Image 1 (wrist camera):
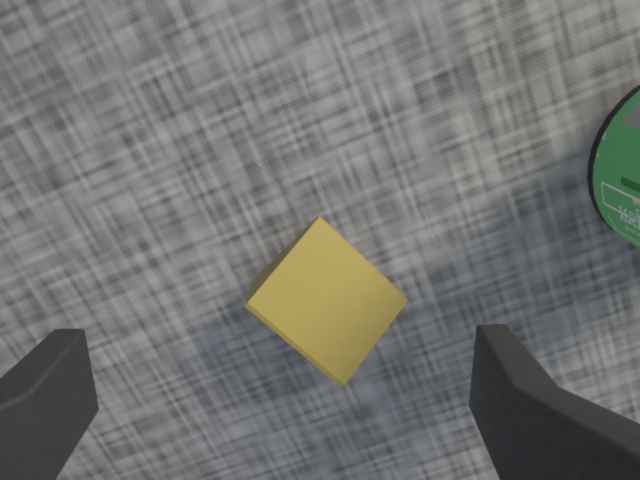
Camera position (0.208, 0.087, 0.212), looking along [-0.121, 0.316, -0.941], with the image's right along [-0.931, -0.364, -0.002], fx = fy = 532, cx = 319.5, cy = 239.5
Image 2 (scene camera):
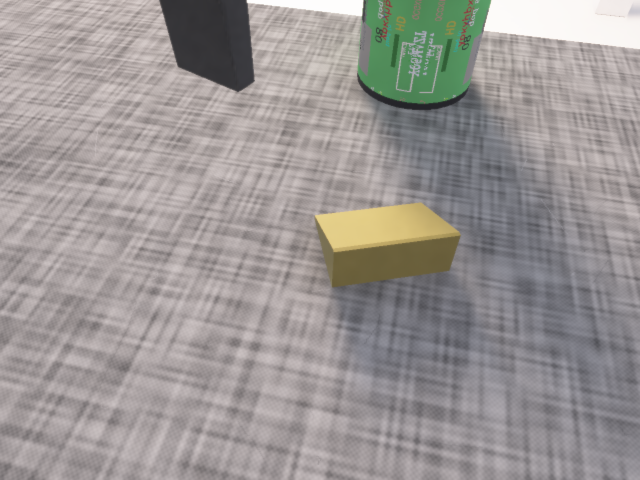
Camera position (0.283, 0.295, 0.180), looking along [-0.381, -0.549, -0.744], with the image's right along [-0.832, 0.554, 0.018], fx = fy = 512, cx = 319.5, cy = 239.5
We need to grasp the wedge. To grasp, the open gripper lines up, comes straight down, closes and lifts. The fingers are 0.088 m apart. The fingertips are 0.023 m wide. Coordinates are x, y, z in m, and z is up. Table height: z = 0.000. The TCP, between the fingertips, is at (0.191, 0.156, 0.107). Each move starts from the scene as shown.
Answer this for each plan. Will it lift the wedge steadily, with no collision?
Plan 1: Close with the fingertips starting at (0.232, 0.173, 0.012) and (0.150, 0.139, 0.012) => No.
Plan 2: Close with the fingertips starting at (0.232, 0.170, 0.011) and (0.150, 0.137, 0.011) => No.
